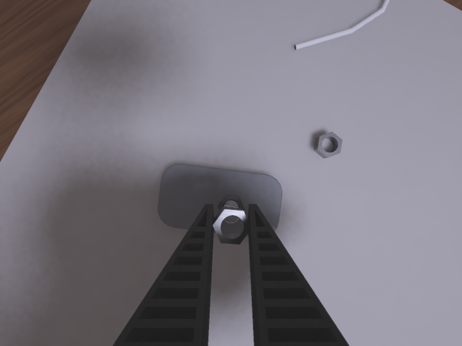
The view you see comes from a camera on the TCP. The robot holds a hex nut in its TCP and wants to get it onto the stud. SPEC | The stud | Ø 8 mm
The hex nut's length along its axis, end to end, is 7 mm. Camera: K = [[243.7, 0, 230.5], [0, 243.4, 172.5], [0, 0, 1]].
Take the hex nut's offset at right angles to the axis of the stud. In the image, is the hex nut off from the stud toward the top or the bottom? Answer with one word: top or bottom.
bottom
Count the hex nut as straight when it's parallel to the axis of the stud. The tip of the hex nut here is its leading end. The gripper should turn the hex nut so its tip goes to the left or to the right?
So the tip goes to the right.
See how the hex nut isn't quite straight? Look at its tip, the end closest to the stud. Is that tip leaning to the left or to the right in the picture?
Left
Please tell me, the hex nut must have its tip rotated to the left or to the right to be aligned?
To the right.
